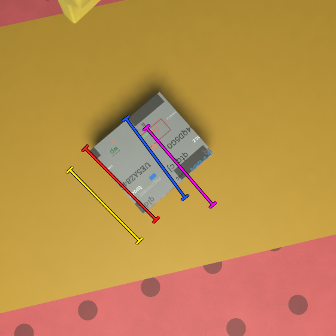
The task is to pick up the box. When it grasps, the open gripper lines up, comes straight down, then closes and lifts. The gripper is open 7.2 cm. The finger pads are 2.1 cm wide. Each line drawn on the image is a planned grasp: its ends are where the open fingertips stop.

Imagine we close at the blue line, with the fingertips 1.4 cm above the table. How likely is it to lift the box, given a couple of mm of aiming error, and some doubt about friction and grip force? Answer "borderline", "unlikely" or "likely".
likely
